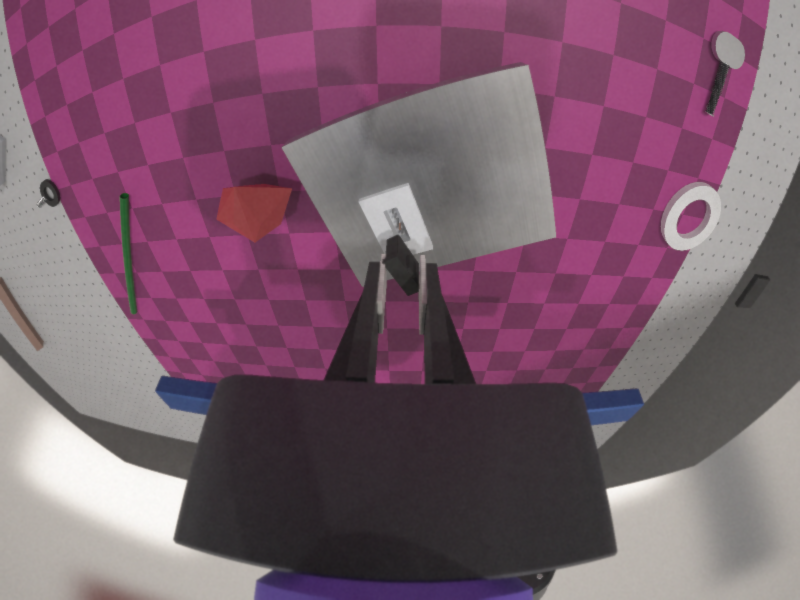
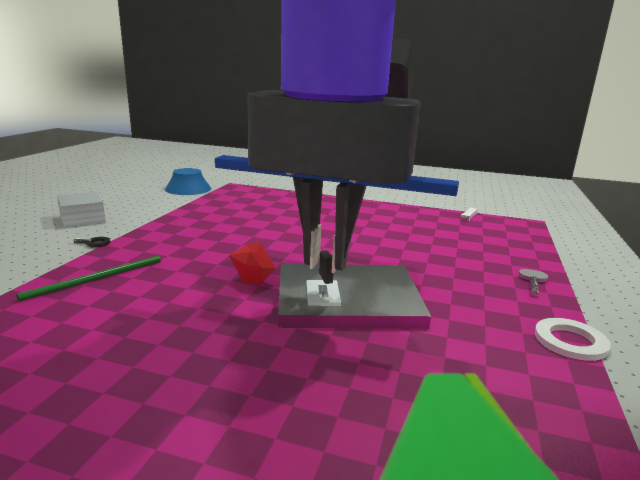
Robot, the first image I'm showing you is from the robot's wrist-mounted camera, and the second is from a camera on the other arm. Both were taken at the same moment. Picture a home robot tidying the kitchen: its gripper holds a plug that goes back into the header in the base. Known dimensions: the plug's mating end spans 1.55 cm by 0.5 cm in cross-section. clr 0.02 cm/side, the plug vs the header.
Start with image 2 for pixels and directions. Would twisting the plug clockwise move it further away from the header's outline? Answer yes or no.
No

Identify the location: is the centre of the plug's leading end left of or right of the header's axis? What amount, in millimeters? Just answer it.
1.2 mm right

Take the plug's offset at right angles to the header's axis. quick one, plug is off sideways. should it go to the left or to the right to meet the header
to the left

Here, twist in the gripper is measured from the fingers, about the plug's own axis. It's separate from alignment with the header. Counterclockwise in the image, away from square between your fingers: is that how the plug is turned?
Yes

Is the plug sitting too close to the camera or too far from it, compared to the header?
Too close

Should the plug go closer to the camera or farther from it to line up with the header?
Farther

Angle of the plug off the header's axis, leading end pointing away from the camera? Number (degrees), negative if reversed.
0

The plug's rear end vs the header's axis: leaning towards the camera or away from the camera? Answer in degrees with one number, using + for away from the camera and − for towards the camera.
0

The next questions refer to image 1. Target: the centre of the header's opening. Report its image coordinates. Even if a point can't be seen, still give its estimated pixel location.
[397, 226]

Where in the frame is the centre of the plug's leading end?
[403, 251]

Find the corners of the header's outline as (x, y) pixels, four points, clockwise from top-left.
[382, 211], [396, 207], [411, 240], [398, 244]

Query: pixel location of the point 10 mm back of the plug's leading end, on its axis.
[402, 269]

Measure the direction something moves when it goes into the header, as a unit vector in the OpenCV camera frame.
[0.02, -0.71, 0.71]

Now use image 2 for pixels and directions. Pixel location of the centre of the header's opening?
[323, 290]

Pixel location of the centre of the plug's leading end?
[325, 278]

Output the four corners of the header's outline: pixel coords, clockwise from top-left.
[318, 284], [326, 285], [328, 296], [319, 296]

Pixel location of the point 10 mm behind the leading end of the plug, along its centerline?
[326, 262]

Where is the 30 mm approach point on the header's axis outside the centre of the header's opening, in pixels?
[325, 245]

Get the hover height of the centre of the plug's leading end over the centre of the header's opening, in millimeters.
10.7

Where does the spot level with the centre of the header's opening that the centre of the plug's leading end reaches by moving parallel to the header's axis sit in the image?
[325, 294]

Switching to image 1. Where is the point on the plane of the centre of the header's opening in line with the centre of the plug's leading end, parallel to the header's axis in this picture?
[403, 235]

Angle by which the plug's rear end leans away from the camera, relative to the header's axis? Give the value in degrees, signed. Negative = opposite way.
0
